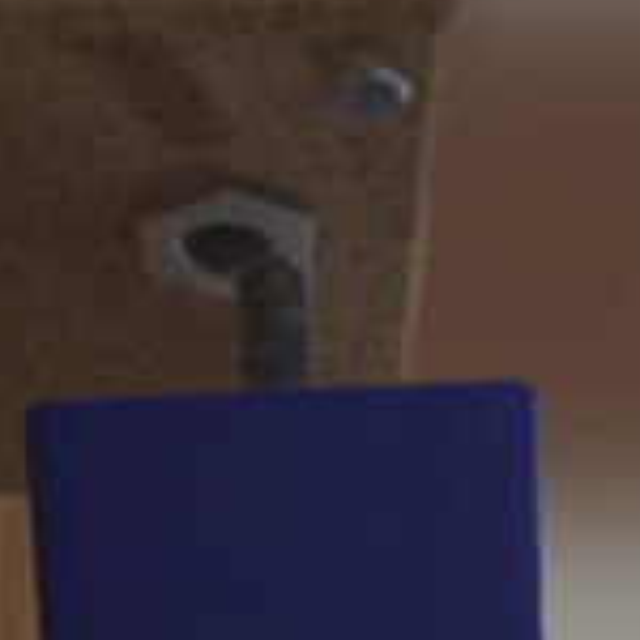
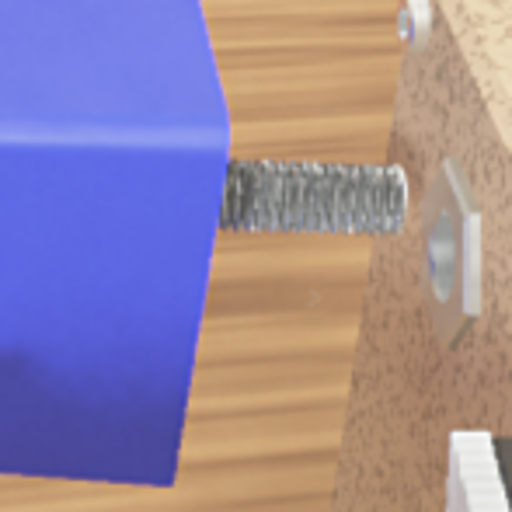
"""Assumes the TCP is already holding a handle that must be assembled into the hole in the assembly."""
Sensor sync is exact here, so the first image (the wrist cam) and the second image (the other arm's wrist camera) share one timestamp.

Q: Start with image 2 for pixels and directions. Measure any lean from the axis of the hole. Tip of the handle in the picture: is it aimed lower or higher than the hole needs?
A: lower
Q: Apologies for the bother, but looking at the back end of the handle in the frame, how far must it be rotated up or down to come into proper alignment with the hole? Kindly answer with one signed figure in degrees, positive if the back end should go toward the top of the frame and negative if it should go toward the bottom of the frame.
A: -2°
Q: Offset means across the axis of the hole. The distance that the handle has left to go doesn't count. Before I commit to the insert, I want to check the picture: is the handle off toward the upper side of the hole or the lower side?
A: It's off toward the upper side in the picture.
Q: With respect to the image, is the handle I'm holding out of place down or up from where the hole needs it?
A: up
